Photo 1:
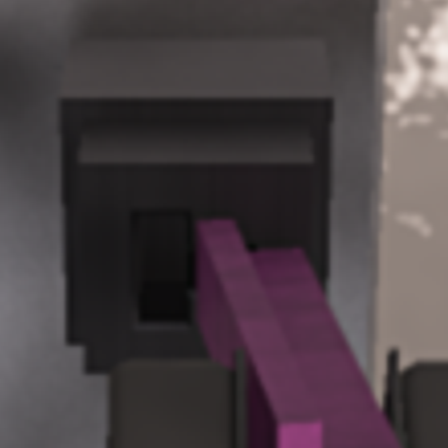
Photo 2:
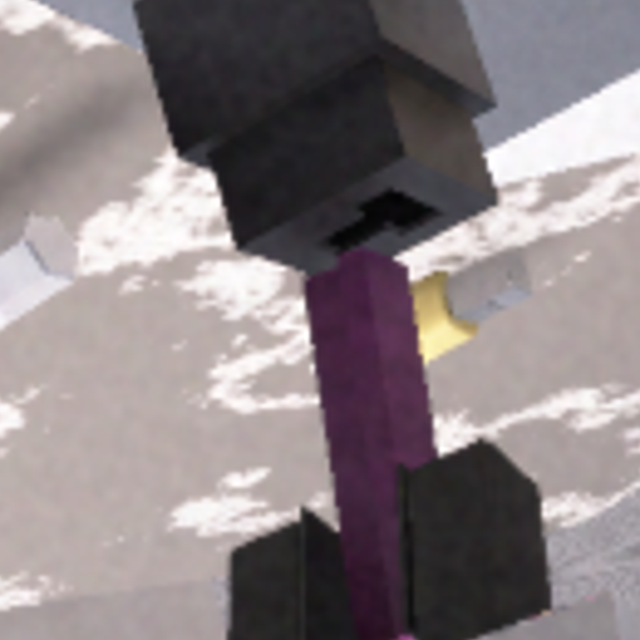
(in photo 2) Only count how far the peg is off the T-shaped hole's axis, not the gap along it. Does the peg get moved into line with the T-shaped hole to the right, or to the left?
right
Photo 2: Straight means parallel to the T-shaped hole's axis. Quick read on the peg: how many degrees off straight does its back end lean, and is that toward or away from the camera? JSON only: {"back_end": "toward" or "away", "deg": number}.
{"back_end": "away", "deg": 3.4}
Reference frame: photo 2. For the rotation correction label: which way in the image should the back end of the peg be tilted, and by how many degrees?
Right, 8.1°
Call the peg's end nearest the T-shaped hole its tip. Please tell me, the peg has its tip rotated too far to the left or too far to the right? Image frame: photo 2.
Too far to the right.
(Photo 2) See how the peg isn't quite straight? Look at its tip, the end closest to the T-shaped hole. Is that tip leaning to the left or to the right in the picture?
Right
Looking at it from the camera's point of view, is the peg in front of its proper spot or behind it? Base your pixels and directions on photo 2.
behind
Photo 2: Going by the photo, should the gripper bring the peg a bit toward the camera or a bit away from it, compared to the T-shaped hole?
A bit toward the camera, 3 mm.
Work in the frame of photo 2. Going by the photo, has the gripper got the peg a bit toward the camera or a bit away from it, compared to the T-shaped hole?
A bit away from the camera, 3 mm.
